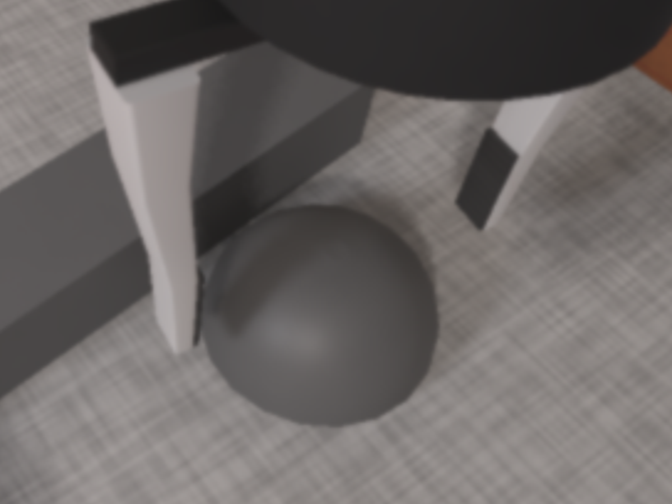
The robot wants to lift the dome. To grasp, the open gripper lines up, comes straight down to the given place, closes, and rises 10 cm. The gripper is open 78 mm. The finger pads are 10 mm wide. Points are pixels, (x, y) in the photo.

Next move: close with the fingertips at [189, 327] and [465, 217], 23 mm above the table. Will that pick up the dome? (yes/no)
no
